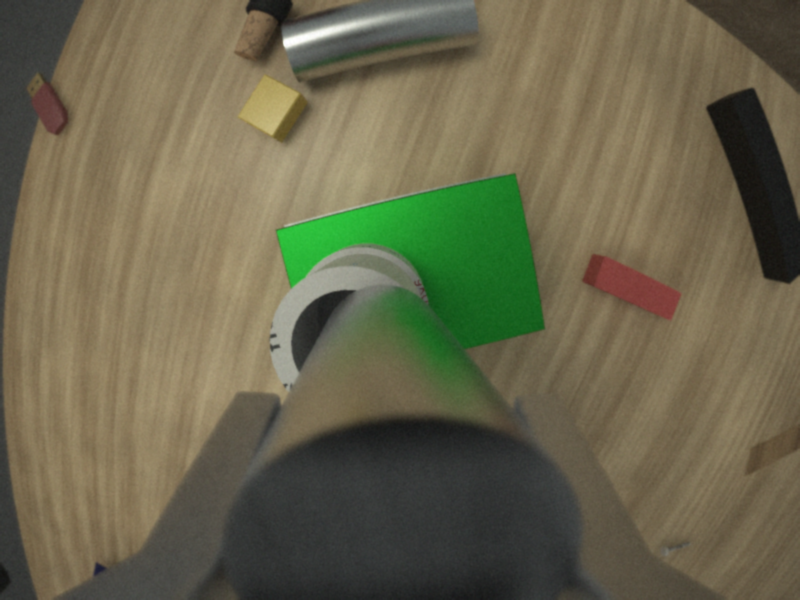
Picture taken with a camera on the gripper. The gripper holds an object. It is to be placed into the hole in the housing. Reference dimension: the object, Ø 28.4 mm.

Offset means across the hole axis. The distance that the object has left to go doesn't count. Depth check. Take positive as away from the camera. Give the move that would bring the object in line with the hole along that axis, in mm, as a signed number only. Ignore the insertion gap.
+3.6
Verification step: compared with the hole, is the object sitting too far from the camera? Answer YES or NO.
NO
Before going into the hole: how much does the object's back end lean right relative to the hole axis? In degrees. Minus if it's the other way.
+3
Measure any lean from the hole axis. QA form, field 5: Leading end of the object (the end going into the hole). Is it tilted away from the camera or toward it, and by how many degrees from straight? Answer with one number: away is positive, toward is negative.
3°
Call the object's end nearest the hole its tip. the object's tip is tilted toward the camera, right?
no
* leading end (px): [383, 343]
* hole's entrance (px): [348, 348]
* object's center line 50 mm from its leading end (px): [392, 438]
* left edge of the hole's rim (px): [292, 333]
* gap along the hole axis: 0.12 cm
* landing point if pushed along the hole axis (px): [383, 342]
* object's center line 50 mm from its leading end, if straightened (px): [369, 453]
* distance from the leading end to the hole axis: 0.84 cm
